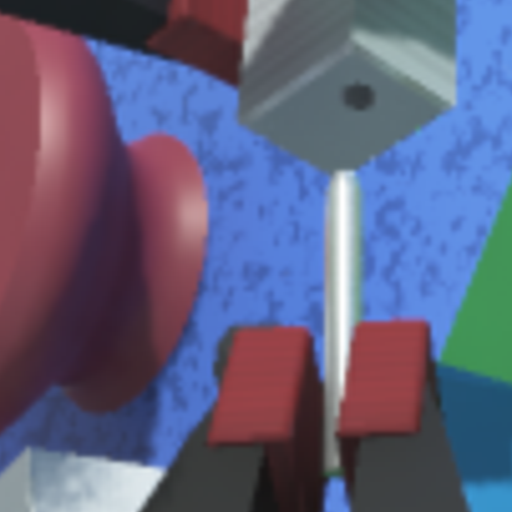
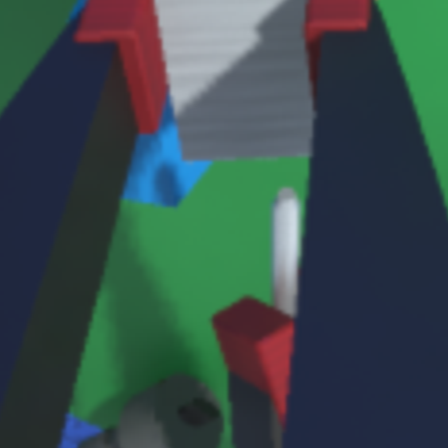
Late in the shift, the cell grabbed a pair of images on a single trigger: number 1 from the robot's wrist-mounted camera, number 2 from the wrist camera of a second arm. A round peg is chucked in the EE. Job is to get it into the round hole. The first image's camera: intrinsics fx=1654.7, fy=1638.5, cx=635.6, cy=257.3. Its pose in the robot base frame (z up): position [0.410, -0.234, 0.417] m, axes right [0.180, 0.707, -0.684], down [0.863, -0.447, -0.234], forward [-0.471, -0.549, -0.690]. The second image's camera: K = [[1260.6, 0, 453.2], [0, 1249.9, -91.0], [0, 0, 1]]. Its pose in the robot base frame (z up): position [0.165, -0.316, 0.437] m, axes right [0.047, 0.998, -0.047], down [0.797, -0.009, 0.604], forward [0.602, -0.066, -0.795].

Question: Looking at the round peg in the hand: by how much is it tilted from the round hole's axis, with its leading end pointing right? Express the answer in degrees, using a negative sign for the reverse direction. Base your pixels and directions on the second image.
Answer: 5
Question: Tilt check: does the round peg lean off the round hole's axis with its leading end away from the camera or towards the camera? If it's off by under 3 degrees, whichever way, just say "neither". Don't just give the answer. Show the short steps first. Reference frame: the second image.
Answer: Leading end at (286, 194)
20 mm back along its center line: (284, 278)
If it were straight, that would be at (299, 294)
The difference has a component of 16.2 px away from the camera
At about 4.5 px/mm, that's 16.2 / 4.5 = 3.6 mm
Its back end leans asin(3.6 / 20) = 10° that way, so its leading end points towards the camera
Final answer: towards
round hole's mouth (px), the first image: (359, 96)
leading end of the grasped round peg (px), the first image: (344, 175)
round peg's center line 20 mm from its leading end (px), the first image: (343, 342)
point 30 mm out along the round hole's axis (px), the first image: (347, 312)
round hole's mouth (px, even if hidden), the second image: (288, 133)
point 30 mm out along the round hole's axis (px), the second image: (307, 288)
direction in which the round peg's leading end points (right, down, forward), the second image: [0.09, -0.80, -0.59]
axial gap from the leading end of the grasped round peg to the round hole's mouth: 10.9 mm
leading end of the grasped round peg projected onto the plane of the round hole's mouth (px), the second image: (278, 134)
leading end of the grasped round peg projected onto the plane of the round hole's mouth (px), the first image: (349, 101)
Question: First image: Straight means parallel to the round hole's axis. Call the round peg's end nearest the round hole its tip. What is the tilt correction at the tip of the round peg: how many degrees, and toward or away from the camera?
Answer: 11° away from the camera
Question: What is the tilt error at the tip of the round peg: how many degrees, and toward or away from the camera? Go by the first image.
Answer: 11° toward the camera
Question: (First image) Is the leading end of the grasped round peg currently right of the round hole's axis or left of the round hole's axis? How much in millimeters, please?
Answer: left, 1.1 mm
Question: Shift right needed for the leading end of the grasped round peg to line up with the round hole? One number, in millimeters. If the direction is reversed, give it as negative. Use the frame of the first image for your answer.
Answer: 1.1
